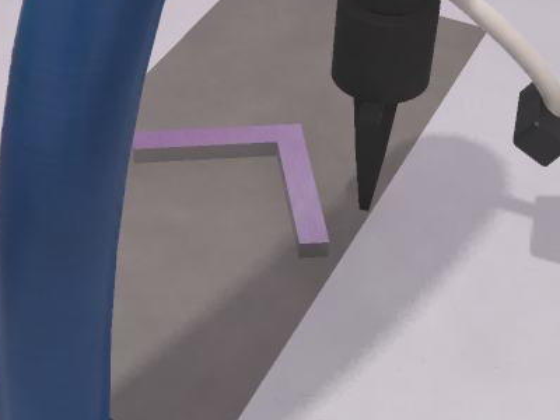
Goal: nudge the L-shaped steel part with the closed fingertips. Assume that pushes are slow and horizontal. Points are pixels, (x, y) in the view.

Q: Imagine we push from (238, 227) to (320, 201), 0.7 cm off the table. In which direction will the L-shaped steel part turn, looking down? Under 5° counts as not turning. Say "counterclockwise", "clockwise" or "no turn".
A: counterclockwise
